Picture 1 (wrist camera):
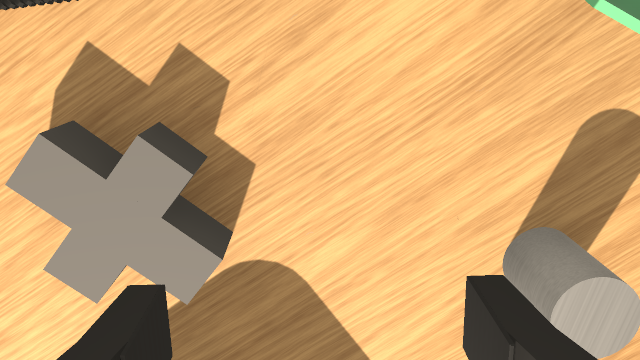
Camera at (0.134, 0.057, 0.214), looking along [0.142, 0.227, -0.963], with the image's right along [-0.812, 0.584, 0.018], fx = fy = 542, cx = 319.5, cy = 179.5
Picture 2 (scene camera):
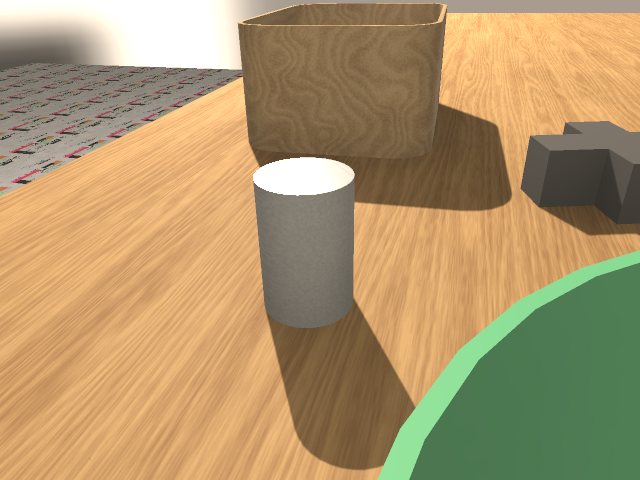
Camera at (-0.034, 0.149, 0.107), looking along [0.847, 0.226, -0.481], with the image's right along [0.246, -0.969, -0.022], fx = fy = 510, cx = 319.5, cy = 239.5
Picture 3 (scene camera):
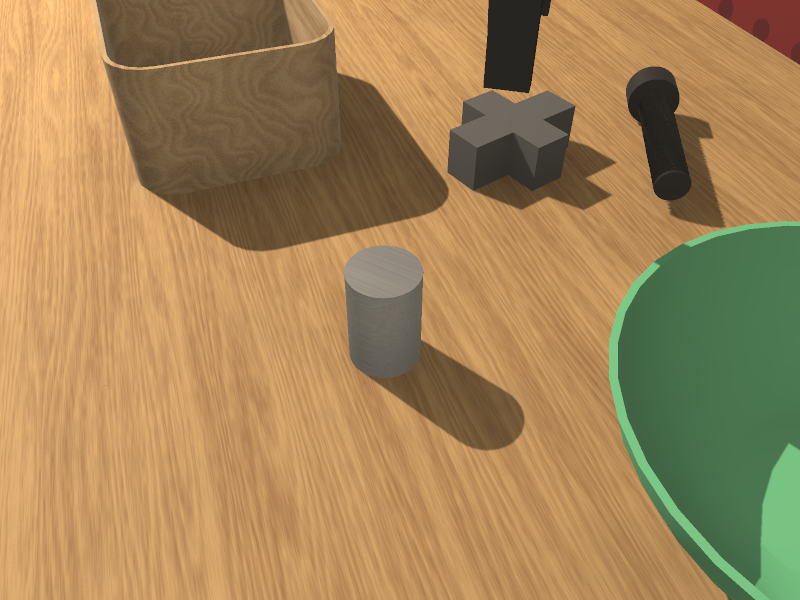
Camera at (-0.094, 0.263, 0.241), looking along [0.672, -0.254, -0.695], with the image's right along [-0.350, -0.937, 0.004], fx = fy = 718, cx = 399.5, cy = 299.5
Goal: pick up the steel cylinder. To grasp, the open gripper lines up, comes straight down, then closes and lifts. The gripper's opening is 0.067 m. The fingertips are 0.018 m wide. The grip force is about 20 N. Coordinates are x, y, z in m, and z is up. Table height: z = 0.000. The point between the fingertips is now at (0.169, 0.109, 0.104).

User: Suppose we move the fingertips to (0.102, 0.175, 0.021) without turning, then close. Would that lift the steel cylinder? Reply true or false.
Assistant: false

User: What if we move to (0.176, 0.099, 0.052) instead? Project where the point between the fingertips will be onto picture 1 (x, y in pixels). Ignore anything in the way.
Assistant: (281, 222)

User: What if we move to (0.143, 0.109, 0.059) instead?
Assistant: (386, 194)

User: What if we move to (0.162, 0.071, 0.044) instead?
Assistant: (263, 122)
